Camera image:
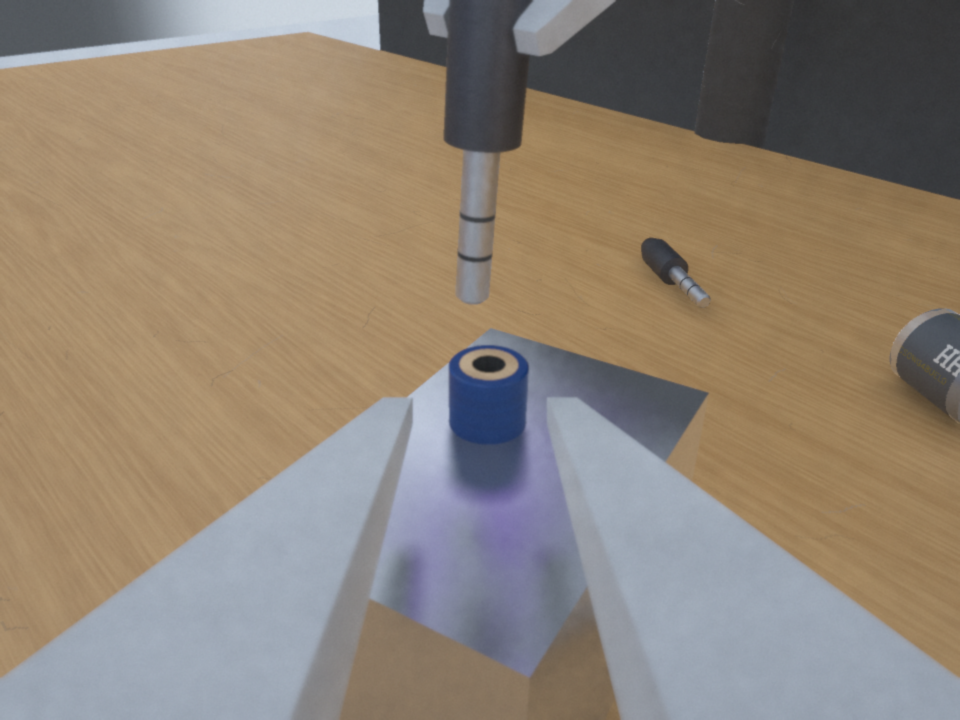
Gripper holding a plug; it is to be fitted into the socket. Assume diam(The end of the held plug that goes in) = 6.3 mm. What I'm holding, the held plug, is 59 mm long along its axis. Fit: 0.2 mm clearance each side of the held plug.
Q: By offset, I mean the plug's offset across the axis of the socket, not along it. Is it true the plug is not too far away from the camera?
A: No
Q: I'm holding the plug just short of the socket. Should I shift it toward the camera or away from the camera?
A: I should shift it toward the camera.
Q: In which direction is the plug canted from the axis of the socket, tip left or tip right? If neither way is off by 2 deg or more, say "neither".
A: left
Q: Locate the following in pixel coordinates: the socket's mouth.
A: (488, 364)
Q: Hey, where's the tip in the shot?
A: (471, 299)
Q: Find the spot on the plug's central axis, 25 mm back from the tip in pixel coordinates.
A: (480, 169)
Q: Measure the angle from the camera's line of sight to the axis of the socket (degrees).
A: 58.4
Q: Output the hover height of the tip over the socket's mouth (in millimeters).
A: 13.9
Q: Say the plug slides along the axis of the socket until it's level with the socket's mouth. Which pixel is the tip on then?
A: (471, 362)
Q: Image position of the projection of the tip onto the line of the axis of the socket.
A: (490, 300)
